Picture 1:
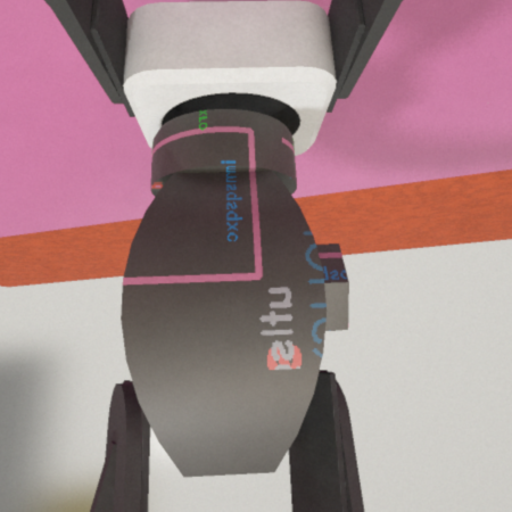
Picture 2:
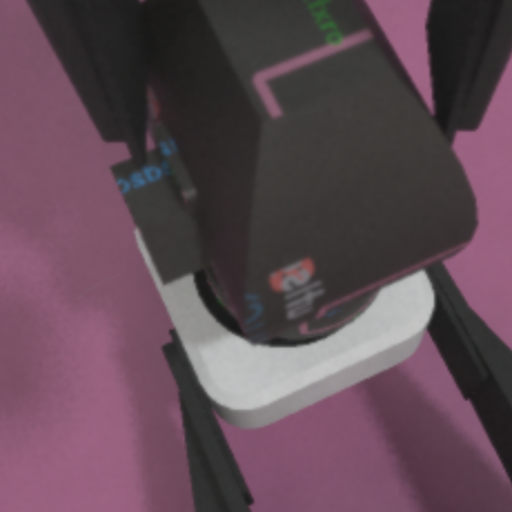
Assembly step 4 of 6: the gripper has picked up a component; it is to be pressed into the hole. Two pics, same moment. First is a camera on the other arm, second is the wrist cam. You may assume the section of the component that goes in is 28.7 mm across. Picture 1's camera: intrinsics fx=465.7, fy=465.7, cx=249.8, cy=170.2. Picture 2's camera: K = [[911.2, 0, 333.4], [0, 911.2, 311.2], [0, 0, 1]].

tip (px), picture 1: x=223, y=139
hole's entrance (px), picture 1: x=231, y=126
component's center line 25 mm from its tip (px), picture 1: x=226, y=262
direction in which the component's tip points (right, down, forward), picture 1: [-0.04, -0.94, 0.34]
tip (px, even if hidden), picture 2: x=296, y=253
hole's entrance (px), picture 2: x=284, y=259
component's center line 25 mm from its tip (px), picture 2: x=294, y=179
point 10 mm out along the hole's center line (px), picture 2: x=282, y=234
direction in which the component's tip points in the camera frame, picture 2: [-0.02, 0.32, 0.95]
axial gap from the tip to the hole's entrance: 3.5 mm
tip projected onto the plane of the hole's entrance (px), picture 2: x=297, y=261
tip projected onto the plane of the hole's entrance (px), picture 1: x=223, y=124

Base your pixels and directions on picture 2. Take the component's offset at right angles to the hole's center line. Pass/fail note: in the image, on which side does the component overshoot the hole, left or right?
Right

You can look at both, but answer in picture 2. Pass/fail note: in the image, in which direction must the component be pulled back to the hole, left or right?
Left

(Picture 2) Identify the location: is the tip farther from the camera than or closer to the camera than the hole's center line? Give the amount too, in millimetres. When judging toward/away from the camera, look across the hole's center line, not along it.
0.5 mm closer
